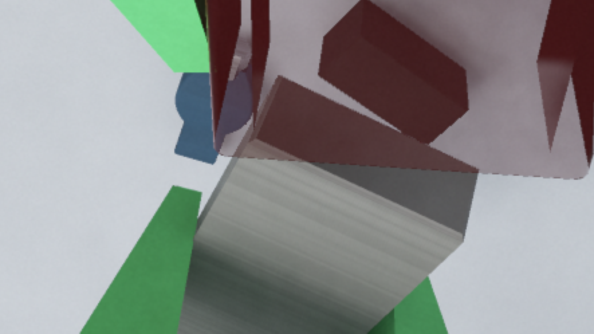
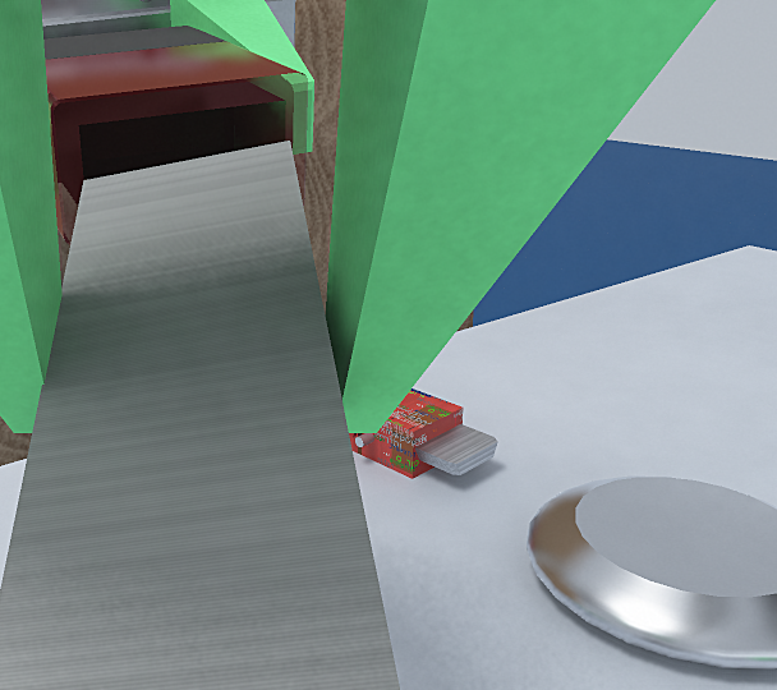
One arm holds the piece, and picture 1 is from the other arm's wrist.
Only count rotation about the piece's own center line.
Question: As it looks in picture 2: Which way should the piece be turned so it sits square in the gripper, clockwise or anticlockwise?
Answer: Clockwise
